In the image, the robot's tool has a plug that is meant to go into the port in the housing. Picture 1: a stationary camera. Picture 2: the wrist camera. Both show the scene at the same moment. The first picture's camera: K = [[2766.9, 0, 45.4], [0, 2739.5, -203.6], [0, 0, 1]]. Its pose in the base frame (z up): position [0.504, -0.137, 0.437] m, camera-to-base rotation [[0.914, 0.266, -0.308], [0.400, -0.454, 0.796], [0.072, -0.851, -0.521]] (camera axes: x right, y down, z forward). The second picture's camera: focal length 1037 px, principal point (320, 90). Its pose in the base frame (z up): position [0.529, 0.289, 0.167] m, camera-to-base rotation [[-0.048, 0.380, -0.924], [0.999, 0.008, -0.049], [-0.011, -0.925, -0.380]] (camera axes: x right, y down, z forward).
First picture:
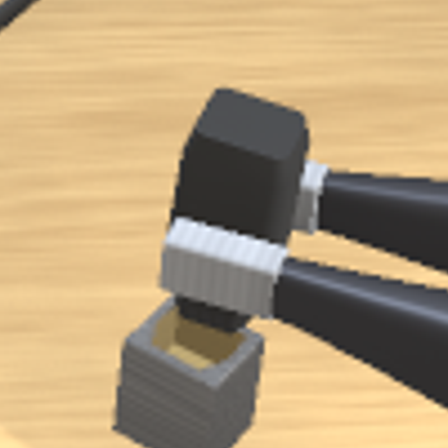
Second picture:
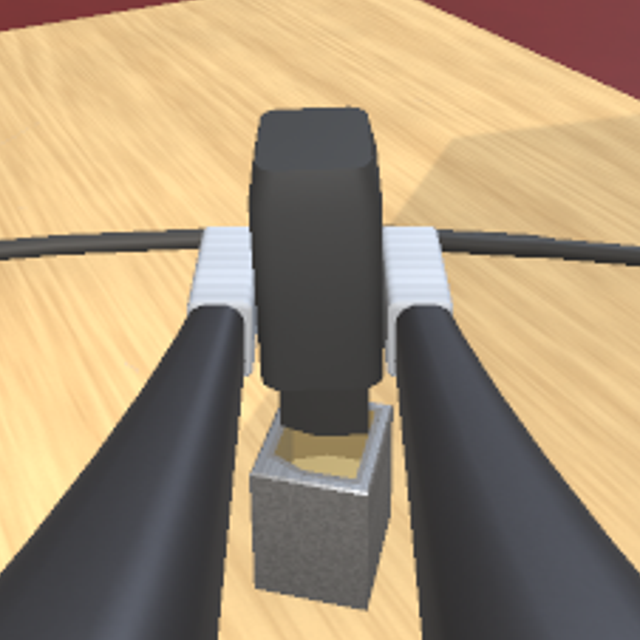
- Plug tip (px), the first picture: (214, 304)
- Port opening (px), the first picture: (194, 338)
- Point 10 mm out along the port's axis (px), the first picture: (199, 302)
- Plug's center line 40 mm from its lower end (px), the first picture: (243, 159)
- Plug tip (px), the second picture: (324, 400)
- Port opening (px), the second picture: (324, 437)
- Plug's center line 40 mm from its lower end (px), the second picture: (316, 193)
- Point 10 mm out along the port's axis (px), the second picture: (323, 390)
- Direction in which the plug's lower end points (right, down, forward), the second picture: [0.04, 0.90, 0.43]
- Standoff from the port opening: 10.4 mm
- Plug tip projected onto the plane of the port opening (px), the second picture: (325, 450)
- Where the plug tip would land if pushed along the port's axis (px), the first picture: (209, 342)
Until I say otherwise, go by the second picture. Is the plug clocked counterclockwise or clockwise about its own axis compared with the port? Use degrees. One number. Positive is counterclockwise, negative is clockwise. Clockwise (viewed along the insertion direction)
14.0
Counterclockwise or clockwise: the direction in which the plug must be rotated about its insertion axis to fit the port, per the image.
clockwise
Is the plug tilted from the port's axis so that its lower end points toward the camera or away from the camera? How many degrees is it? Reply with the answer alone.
Away, 2.8°
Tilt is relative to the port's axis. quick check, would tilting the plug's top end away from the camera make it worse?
no
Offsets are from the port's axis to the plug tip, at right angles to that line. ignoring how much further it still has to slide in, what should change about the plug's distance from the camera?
make it farther
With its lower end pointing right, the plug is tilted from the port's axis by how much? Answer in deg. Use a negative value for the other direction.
1.4
